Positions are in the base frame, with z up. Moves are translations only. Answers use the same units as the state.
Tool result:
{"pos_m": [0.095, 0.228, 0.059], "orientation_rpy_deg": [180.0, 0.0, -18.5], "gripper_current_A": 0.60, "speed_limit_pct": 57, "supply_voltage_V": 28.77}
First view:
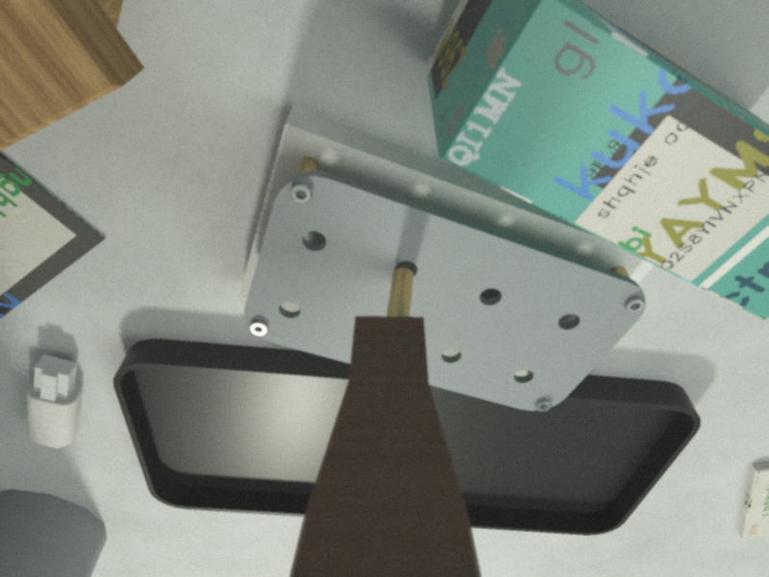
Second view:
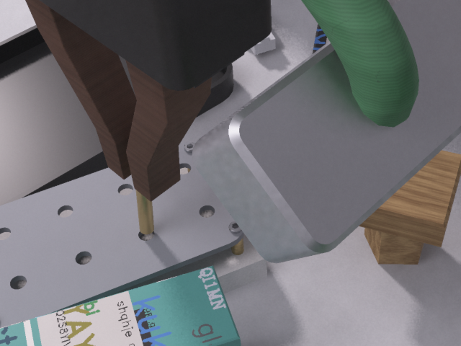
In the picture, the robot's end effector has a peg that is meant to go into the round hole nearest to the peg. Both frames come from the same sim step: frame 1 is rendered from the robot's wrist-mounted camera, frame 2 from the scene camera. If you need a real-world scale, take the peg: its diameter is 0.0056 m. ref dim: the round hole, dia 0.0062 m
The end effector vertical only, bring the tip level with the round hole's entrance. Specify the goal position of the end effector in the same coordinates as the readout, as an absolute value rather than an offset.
[0.095, 0.228, 0.057]
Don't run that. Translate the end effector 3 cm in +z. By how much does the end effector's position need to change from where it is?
[0.000, 0.000, 0.030]
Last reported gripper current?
0.60 A
